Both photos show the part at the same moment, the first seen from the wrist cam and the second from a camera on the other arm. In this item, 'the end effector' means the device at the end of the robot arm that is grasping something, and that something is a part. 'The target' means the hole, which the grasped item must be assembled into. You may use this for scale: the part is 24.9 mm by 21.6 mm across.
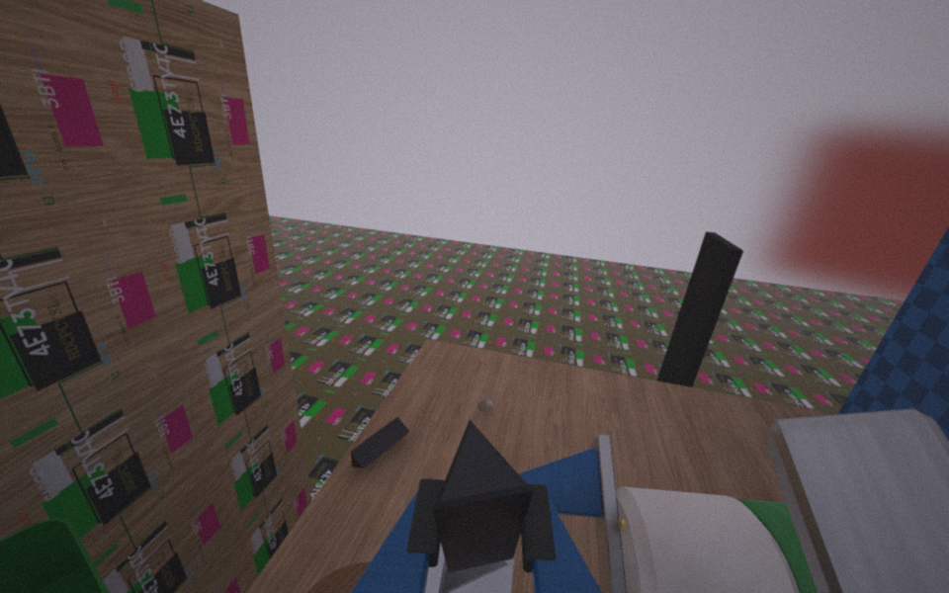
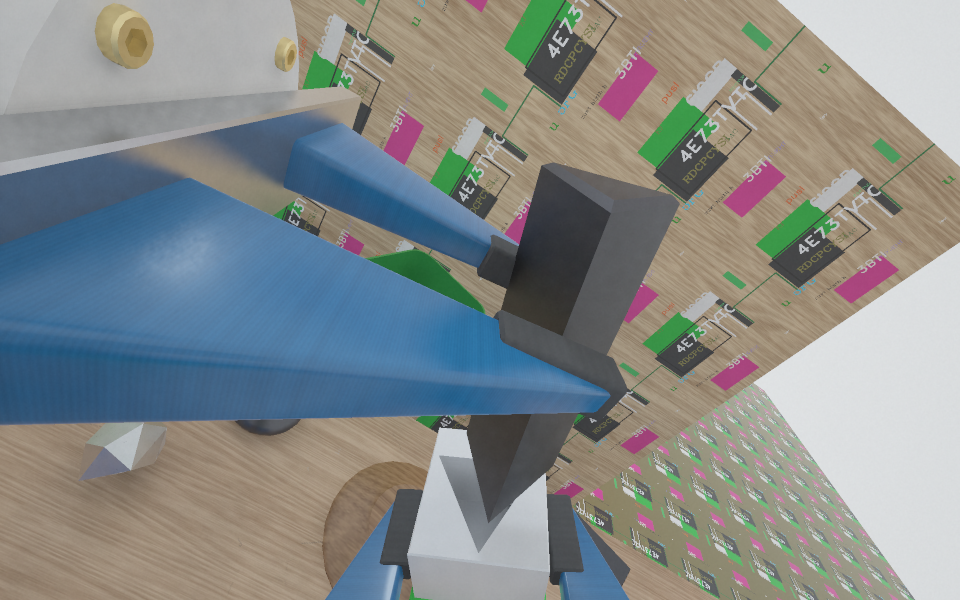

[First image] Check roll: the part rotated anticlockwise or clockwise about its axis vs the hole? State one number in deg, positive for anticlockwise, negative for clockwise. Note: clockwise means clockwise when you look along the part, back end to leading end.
-10
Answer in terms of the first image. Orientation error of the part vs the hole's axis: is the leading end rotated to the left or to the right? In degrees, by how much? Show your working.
Leading end at (477, 544)
50 mm back along its center line: (478, 502)
If it were straight, that would be at (476, 540)
The difference has a component of 1.6 px to the right
At about 3.42 px/mm, that's 1.6 / 3.42 = 0.5 mm
Its back end leans asin(0.5 / 50) = 1° that way, so its leading end points to the left
=> 1° left
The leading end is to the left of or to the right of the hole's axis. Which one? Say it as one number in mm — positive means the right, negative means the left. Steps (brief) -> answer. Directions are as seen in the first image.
Leading end at (477, 544), hole at (466, 556)
Gap along the axis ≈ 12.7 mm
Pushed straight in, it lands at (477, 545)
Its miss has a component of 11.4 px to the right
Scale that way ≈ 2.38 px/mm
Offset = 11.4 / 2.38 = 4.8 mm
=> +4.8
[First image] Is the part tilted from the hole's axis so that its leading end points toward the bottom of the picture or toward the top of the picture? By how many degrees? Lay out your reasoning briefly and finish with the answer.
Leading end at (477, 544)
50 mm back along its center line: (478, 502)
If it were straight, that would be at (476, 540)
The difference has a component of 38.8 px toward the top of the picture
At about 3.96 px/mm, that's 38.8 / 3.96 = 9.8 mm
Its back end leans asin(9.8 / 50) = 11° that way, so its leading end points toward the bottom of the picture
=> 11° down
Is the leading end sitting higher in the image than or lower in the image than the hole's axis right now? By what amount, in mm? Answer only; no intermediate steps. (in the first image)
3.7 mm higher
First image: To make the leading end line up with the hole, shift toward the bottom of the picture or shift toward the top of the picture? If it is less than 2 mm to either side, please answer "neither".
Down
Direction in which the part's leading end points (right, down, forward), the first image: [0.00, 0.72, 0.70]
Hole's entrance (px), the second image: (485, 486)
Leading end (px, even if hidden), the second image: (501, 473)
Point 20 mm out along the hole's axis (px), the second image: (486, 440)
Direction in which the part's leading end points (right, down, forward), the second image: [-0.21, 0.84, 0.50]
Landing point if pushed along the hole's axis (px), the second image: (499, 502)
